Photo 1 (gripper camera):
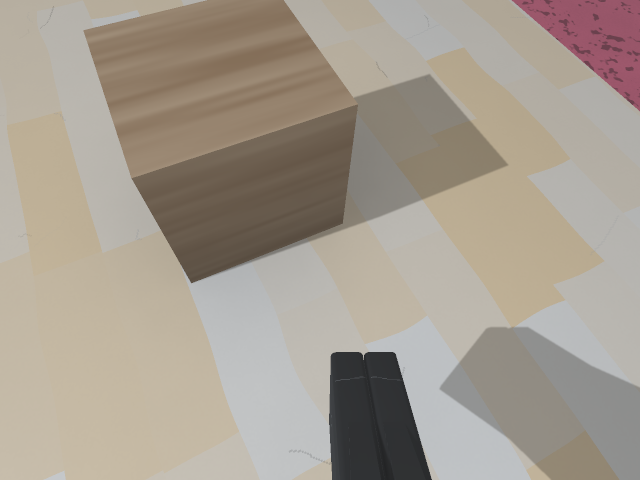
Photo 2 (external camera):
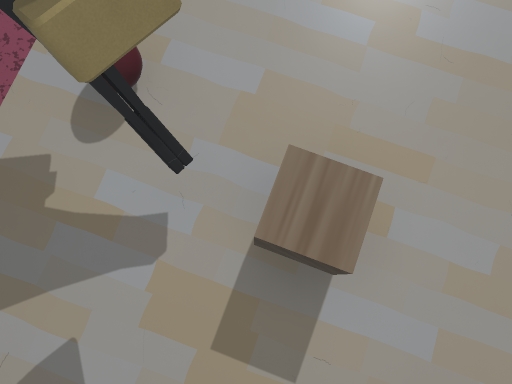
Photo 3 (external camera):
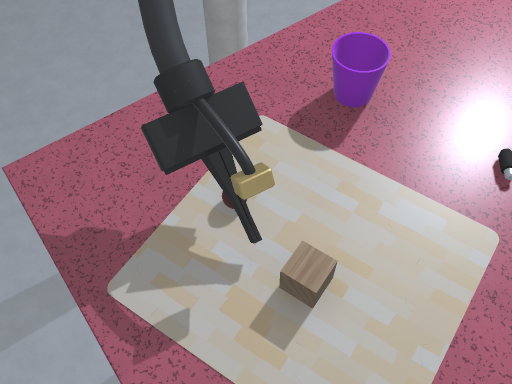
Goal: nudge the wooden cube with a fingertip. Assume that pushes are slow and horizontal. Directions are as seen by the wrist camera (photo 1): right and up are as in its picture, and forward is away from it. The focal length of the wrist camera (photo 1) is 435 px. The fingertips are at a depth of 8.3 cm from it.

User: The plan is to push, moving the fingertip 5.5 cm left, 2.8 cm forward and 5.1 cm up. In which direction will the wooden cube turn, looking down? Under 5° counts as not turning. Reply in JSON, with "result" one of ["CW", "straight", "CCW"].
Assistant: {"result": "CW"}
